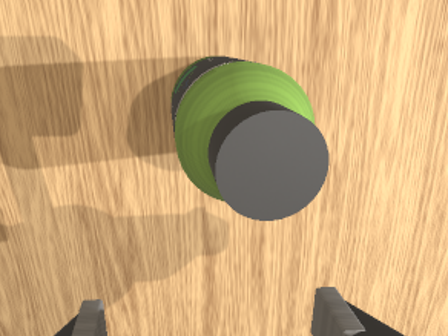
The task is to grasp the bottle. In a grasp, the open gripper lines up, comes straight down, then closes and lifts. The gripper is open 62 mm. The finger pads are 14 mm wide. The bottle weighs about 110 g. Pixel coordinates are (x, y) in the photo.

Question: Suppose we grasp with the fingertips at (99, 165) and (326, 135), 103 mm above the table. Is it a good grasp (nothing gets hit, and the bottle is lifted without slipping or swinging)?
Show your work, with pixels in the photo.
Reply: Way in: clear.
The fingers overlap it by 13 mm from their tips.
Width at the pads: 28 mm
Once gripped, the pads press on it head-on.
Weight: about 110 g
Center of mass: (230, 121), 3 mm horizontally from the middle of where it's gripped
The pads can hold that.
Answer: Yes.
